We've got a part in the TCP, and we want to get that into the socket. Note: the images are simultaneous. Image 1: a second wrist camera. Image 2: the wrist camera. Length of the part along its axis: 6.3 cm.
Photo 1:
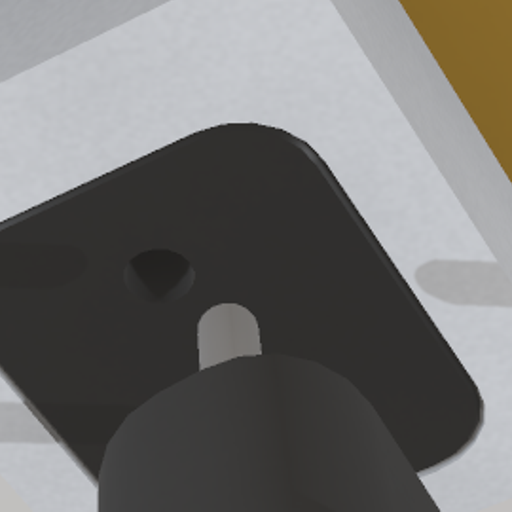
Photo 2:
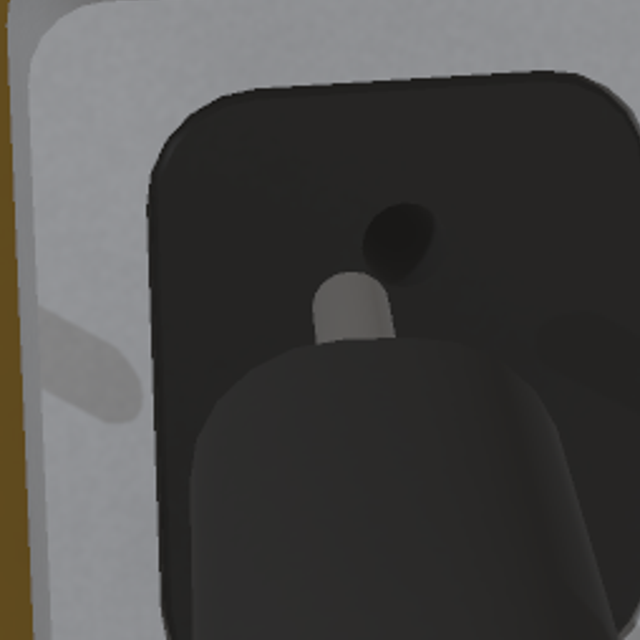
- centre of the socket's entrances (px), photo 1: (220, 355)
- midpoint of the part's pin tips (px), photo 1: (292, 423)
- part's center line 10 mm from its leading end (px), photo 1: (304, 504)
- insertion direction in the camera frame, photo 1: [0.00, -0.53, 0.85]
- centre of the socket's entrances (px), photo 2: (407, 391)
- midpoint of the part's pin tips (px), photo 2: (351, 446)
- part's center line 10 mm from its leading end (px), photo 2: (364, 544)
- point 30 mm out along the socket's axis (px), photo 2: (542, 588)
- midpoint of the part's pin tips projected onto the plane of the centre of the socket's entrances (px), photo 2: (319, 391)
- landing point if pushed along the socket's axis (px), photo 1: (285, 332)
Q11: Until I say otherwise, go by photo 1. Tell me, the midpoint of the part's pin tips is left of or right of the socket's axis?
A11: right
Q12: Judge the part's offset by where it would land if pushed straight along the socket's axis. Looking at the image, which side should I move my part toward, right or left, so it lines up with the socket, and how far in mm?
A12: Left, 5.2 mm
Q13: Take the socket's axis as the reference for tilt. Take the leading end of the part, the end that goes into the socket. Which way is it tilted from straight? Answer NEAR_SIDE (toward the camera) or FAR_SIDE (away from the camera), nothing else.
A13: FAR_SIDE
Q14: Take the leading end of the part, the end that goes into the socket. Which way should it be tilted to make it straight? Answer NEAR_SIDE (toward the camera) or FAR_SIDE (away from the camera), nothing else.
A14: NEAR_SIDE
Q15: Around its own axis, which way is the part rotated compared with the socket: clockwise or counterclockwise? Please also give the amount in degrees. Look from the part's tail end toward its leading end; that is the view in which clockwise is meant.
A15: 1° counterclockwise
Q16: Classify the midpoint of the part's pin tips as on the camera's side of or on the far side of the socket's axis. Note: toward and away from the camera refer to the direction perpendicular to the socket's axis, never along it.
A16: camera's side
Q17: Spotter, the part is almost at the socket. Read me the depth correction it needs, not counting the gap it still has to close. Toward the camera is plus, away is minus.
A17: -2.1 mm
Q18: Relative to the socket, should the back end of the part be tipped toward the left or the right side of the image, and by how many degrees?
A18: Toward the left side, 2 degrees
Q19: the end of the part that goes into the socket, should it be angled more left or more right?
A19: right
